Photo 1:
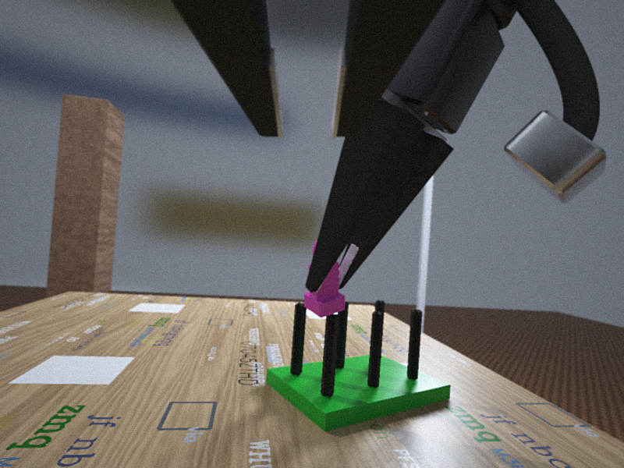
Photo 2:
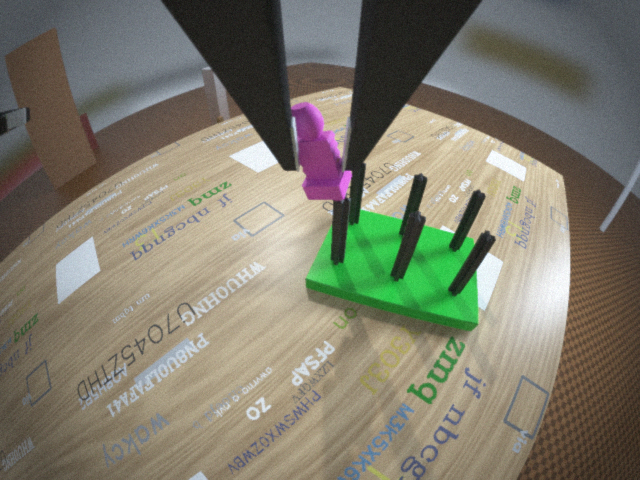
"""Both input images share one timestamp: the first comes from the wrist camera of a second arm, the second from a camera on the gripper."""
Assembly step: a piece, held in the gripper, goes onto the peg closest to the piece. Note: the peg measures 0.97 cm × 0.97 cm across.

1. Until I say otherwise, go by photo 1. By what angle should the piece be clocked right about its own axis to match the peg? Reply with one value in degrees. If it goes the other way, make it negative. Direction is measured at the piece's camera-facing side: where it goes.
-1

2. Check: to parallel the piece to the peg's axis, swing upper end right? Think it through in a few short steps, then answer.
Bottom at [324, 308]
10 mm back along its center line: [324, 295]
If it were straight, that would be at [325, 294]
The difference has a component of 1.0 px left
At about 1.42 px/mm, that's 1.0 / 1.42 = 0.7 mm
Its upper end leans asin(0.7 / 10) = 4° that way, so its bottom points right
So: yes

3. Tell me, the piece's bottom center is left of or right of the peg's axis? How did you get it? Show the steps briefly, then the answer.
Bottom at [324, 308], peg at [332, 314]
Gap along the axis ≈ 4.4 mm
Pushed straight on, it lands at [323, 314]
Its miss has a component of 8.9 px left
Scale that way ≈ 1.4 px/mm
Offset = 8.9 / 1.4 = 6.4 mm
So: left

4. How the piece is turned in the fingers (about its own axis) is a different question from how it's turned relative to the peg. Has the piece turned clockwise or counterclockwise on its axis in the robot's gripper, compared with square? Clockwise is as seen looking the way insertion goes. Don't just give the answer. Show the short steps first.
Across its bottom, its midline runs from [311, 312] to [336, 304]
Square in the fingers, that would run from [315, 313] to [333, 302]
So it's rolled about 18° clockwise
So: clockwise

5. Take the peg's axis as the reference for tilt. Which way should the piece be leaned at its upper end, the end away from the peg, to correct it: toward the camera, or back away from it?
Back away from it

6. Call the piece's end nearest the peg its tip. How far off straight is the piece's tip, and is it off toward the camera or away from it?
17°, away from the camera

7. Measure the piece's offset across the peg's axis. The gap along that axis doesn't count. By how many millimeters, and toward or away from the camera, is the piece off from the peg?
4.1 mm toward the camera.
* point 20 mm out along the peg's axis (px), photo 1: [334, 286]
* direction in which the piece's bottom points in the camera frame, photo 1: [0.02, 0.96, 0.27]
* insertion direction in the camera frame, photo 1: [-0.07, 1.00, -0.02]
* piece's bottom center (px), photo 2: [330, 186]
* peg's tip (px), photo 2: [342, 196]
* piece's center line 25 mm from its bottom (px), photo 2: [317, 151]
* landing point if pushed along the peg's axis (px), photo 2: [329, 193]

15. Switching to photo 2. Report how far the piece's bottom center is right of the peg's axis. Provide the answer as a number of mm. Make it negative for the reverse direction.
-7.1

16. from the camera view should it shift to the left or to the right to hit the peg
to the right
